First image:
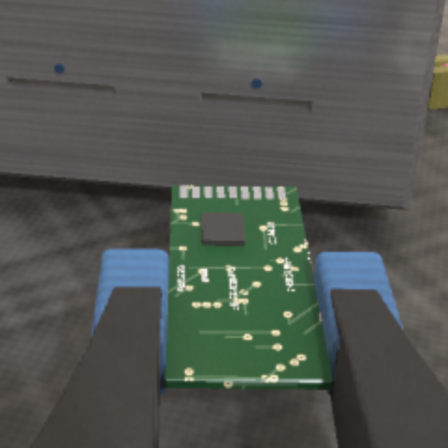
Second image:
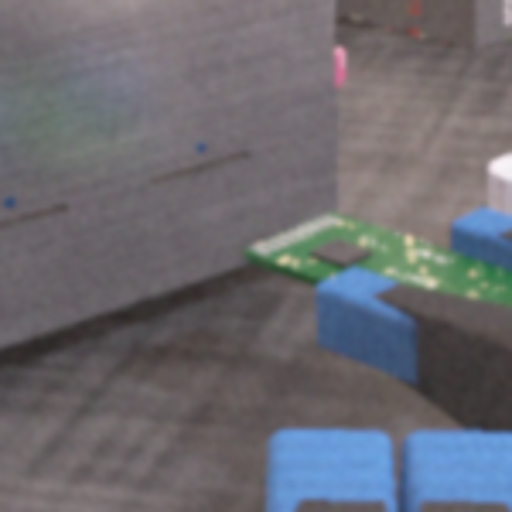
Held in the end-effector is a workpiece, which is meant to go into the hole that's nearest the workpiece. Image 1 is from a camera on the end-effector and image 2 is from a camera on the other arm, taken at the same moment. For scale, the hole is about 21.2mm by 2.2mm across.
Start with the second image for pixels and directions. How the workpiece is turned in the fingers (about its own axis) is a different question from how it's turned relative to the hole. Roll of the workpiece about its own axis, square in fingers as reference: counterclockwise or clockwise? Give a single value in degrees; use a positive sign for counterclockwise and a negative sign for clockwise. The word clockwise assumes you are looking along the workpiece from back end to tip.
0.0
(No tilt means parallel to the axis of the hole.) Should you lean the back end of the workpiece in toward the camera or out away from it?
toward
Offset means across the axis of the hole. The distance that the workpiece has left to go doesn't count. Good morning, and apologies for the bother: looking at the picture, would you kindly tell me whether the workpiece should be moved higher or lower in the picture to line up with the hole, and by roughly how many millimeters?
Higher, by 4.4 mm
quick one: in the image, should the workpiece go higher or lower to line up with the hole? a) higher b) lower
a
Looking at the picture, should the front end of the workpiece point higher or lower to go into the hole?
higher
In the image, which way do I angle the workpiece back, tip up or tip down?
Tip up
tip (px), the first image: (233, 189)
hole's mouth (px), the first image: (255, 102)
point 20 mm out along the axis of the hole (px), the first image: (249, 152)
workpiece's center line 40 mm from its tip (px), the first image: (246, 351)
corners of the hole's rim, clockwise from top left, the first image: (199, 92), (312, 101), (311, 111), (199, 103)
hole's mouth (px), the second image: (201, 169)
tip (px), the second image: (288, 235)
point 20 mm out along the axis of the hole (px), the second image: (273, 199)
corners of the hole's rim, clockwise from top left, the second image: (149, 178), (250, 148), (250, 160), (150, 190)
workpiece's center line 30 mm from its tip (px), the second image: (430, 284)
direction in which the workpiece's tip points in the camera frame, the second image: [-0.72, -0.26, 0.64]
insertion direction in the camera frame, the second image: [-0.64, -0.28, 0.72]
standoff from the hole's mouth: 26.2 mm
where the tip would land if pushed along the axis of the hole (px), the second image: (193, 193)
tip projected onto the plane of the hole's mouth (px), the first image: (243, 120)
